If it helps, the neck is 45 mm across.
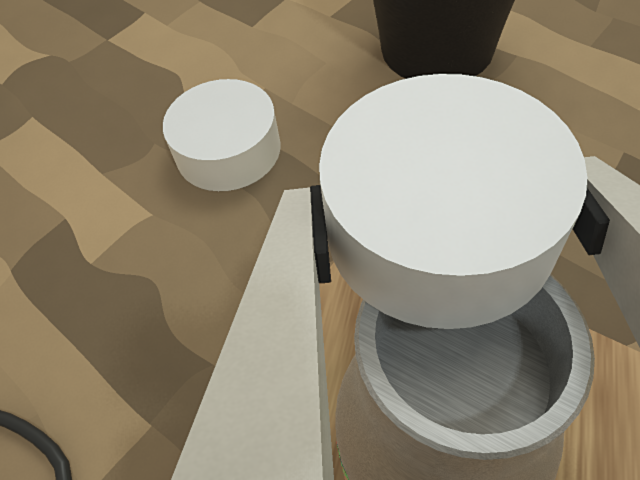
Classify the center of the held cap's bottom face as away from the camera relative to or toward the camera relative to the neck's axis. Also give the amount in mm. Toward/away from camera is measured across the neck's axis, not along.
Away, 24 mm

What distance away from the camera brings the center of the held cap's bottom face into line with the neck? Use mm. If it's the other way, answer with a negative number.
-24

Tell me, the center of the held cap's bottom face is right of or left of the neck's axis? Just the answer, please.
Left

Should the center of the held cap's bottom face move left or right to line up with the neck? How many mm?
Right, 11 mm
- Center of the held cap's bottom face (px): [439, 226]
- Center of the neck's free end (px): [471, 336]
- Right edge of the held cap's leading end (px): [557, 249]
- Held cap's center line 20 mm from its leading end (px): [448, 165]
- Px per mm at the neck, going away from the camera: 4.7
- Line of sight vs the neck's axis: 26 degrees
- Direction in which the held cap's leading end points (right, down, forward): [0.08, 0.55, 0.83]

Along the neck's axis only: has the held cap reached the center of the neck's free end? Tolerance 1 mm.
Yes
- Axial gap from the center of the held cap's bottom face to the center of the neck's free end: 0 mm
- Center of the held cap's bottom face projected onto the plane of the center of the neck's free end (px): [439, 226]
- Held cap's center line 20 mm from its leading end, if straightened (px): [448, 165]
